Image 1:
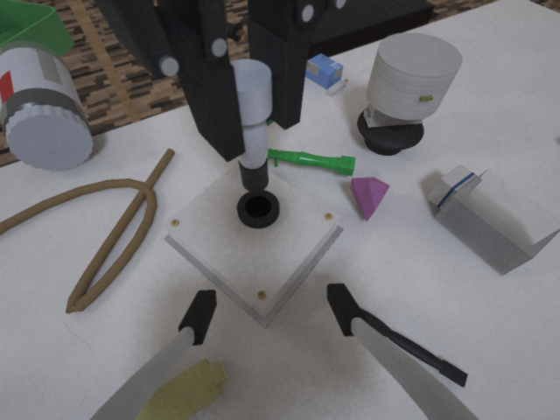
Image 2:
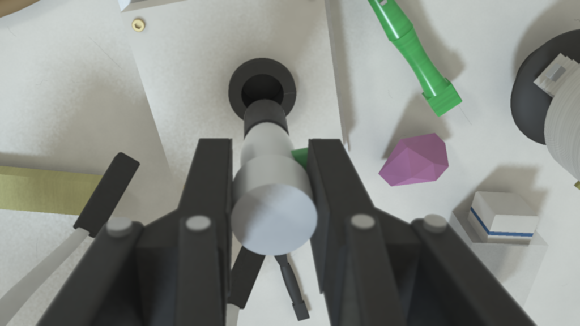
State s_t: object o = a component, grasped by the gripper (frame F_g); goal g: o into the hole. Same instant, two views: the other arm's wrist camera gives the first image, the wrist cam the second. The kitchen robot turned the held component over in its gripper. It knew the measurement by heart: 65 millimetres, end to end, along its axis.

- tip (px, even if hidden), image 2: [264, 118]
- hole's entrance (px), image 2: [262, 94]
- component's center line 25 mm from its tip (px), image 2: [267, 148]
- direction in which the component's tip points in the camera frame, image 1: [0.00, 0.55, 0.84]
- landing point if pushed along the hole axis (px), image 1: [258, 206]
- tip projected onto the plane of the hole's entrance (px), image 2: [262, 94]
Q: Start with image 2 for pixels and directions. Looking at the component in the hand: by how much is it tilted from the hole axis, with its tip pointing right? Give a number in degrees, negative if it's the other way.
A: 0
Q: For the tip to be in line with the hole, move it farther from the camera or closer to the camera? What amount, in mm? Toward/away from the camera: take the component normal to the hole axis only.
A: 0.0 mm
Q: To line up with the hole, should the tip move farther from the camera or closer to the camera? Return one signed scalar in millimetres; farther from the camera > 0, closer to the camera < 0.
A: 0.0
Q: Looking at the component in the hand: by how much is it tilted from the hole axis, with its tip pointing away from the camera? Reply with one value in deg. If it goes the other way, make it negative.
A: 0
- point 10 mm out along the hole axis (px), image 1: [257, 197]
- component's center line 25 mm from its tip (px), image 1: [251, 150]
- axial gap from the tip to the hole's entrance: 24.6 mm
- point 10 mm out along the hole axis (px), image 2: [263, 103]
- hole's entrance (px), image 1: [258, 206]
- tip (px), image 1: [255, 182]
